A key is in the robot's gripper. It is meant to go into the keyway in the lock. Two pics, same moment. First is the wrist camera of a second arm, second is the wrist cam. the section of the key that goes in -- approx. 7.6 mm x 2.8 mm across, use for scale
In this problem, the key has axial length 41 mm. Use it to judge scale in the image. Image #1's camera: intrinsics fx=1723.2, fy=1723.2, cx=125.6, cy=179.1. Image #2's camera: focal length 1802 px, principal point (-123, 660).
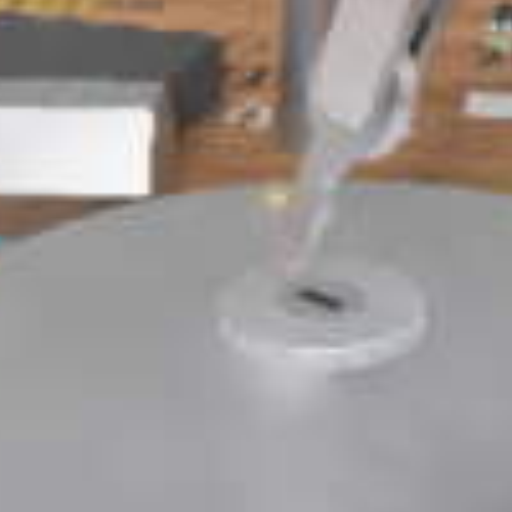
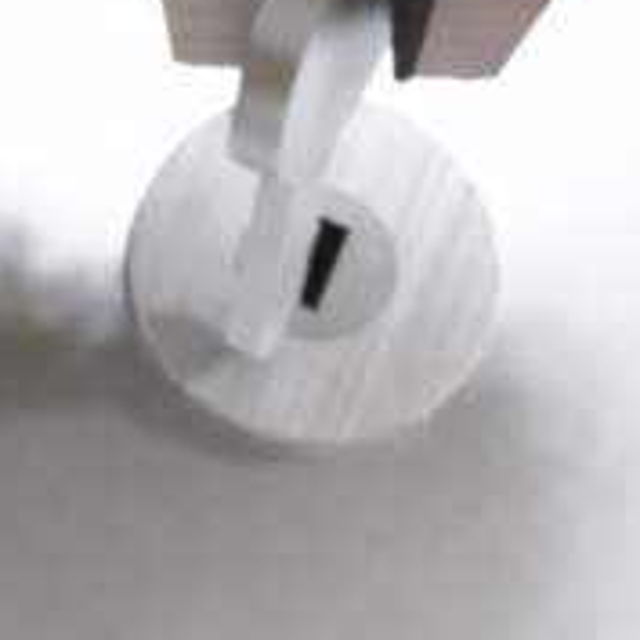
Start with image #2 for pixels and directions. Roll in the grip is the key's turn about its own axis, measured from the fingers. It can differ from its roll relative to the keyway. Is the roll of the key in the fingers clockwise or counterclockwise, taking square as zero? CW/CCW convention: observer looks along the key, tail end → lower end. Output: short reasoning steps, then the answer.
Across its lower end, its midline runs from (244, 335) to (273, 350)
Square in the fingers, that would run from (241, 342) to (275, 344)
So it's rolled about 29° clockwise
Answer: clockwise
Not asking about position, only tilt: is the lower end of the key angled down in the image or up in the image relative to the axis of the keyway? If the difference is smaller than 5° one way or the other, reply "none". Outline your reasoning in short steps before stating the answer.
Lower end at (258, 343)
30 mm back along its center line: (323, 55)
If it were straight, that would be at (365, 195)
The difference has a component of 153.7 px up in the image
At about 14.27 px/mm, that's 153.7 / 14.27 = 10.8 mm
Its tail end leans asin(10.8 / 30) = 21° that way, so its lower end points down in the image
Answer: down
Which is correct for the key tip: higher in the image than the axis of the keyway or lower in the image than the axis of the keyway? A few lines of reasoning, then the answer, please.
Lower end at (258, 343), keyway at (316, 263)
Gap along the axis ≈ 1.8 mm
Pushed straight in, it lands at (253, 350)
Its miss has a component of 87.7 px down in the image
Scale that way ≈ 11.56 px/mm
Offset = 87.7 / 11.56 = 7.6 mm
Answer: lower
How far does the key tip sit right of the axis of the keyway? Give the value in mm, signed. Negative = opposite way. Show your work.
Lower end at (258, 343), keyway at (316, 263)
Gap along the axis ≈ 1.8 mm
Pushed straight in, it lands at (253, 350)
Its miss has a component of 65.5 px left
Scale that way ≈ 11.97 px/mm
Offset = 65.5 / 11.97 = 5.5 mm
Answer: -5.5
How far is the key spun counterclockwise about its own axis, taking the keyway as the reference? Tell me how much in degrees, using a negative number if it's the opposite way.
-12
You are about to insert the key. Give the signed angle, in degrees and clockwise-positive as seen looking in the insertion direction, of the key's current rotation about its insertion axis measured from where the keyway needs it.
+12°
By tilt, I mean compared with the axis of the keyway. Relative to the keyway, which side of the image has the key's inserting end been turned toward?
Right
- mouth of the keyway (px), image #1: (321, 299)
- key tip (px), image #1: (284, 267)
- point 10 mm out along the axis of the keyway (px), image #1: (320, 240)
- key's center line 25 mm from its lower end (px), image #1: (343, 131)
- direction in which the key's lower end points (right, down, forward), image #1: [-0.31, 0.83, 0.46]
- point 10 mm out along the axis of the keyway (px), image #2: (350, 216)
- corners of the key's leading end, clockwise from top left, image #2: (251, 326), (280, 341), (266, 359), (236, 344)
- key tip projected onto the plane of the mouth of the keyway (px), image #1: (285, 277)
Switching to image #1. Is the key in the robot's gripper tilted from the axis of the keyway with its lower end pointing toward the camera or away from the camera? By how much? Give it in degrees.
away, 3°
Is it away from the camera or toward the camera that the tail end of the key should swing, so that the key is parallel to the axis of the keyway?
away
